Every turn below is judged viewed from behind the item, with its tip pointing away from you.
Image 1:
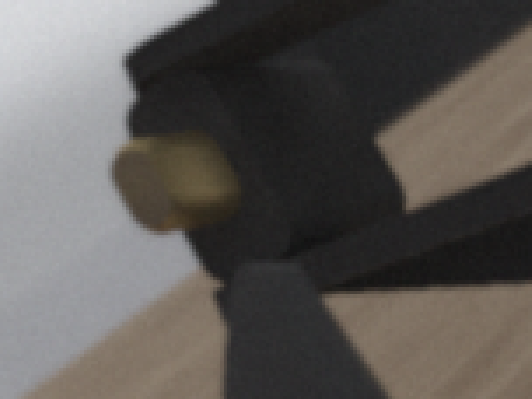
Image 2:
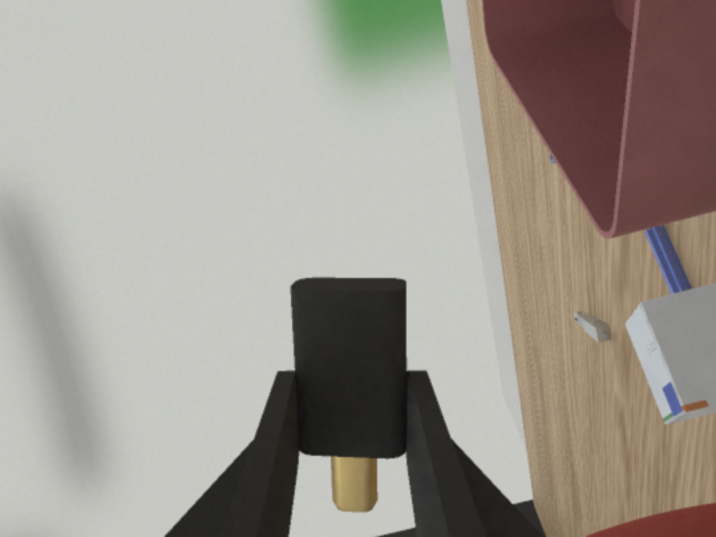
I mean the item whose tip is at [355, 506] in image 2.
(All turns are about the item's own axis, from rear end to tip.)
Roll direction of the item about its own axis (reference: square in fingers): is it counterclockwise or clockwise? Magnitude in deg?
Clockwise, 8.0°
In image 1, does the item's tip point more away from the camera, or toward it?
Toward
